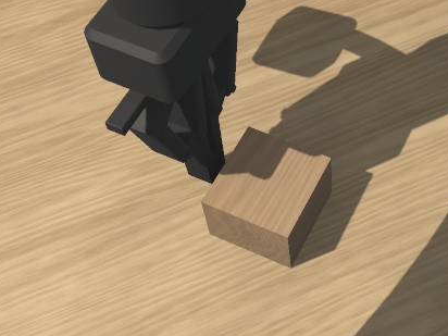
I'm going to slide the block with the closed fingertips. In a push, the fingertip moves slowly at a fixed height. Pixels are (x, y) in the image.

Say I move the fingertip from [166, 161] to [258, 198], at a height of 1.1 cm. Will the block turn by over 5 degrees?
No.
